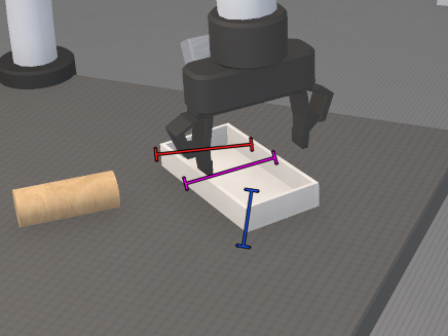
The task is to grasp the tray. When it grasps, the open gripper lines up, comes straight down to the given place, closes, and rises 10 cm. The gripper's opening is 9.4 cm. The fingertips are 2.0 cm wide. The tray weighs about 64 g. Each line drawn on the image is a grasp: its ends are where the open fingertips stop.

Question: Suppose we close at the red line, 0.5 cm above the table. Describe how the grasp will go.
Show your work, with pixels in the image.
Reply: Open fingertips: [156, 154] and [251, 144]
Way in: clear.
The fingers overlap it by 1.8 cm from their tips.
They meet a corner or a slope.
That's too steep for friction to hold.
Answer: It slips out as the fingers close.
